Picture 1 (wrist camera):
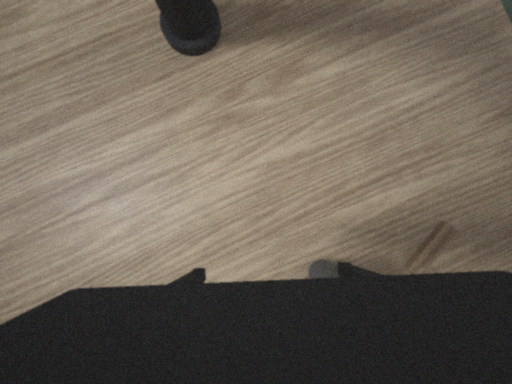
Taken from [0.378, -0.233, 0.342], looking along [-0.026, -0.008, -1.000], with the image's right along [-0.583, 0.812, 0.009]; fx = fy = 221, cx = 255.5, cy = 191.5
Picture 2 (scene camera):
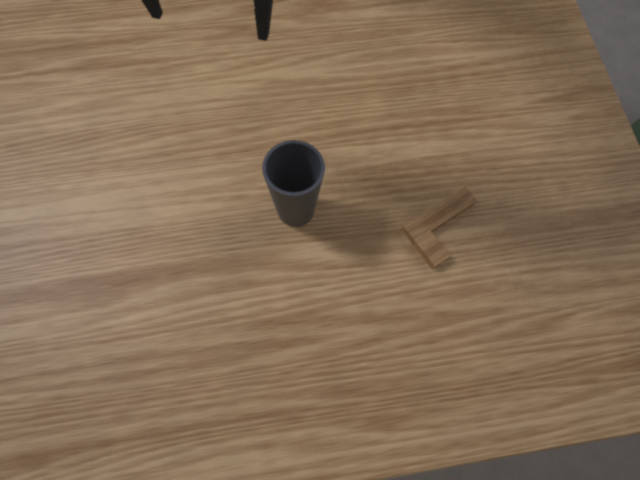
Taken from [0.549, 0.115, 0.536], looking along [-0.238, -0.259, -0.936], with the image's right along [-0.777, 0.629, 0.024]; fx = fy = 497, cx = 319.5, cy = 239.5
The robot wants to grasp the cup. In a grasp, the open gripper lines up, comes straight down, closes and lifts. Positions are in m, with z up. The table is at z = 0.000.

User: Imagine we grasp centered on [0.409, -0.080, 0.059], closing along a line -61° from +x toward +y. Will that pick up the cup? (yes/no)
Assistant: yes
